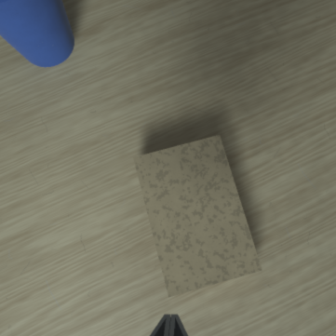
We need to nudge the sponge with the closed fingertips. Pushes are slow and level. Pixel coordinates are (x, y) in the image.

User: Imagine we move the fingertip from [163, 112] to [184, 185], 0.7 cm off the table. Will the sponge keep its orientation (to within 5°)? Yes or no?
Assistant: Yes

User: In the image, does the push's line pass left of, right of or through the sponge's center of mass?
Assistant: Through it

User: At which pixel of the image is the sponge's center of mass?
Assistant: [195, 214]

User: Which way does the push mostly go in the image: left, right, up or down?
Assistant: down
